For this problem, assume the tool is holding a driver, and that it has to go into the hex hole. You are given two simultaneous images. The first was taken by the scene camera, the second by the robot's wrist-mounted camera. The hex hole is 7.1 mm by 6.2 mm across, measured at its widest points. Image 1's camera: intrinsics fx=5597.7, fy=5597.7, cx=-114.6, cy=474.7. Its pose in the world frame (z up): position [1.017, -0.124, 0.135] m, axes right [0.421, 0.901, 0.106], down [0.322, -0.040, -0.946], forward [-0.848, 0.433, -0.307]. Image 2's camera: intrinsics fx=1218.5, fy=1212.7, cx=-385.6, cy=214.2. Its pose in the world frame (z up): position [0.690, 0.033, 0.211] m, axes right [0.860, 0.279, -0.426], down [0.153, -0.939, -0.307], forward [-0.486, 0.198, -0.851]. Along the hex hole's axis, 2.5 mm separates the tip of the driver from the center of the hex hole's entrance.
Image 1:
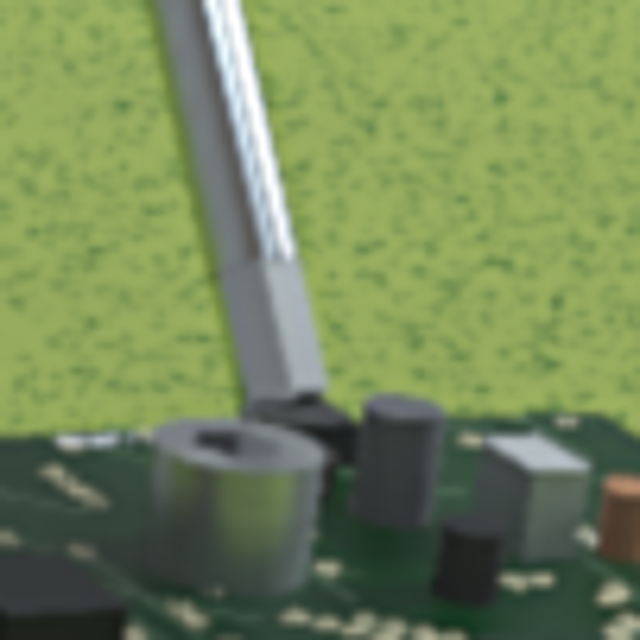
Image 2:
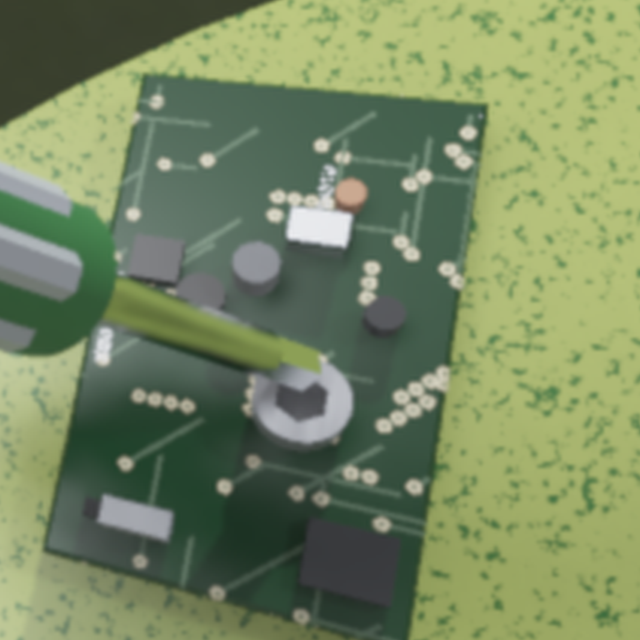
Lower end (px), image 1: (284, 405)
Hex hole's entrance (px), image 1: (238, 444)
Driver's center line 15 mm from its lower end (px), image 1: (238, 202)
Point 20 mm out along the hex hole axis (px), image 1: (274, 170)
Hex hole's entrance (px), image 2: (301, 398)
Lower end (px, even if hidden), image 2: (301, 367)
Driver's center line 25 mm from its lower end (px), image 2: (190, 328)
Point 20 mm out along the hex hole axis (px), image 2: (310, 369)
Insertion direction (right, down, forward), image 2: [0.43, 0.31, 0.85]
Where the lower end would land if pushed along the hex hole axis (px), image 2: (300, 370)
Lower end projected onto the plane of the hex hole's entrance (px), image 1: (280, 439)
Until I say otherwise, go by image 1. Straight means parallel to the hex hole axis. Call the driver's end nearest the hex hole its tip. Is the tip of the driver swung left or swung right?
It's swung right.
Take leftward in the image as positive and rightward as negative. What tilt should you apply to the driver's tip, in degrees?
20.2°
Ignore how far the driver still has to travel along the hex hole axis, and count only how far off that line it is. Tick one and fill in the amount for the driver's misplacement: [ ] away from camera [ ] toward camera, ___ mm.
Away from camera, 2.6 mm
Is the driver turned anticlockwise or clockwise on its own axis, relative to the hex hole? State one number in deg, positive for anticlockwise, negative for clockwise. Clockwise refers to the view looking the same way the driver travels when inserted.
14.4
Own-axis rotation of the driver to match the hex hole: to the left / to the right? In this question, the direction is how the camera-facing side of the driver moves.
Left
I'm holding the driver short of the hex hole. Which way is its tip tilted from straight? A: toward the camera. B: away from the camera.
A
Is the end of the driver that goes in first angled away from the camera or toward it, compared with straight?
toward
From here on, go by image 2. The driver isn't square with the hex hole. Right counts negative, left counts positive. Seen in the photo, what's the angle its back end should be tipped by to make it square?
-32.0°
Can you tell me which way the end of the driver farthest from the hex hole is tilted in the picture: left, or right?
Left
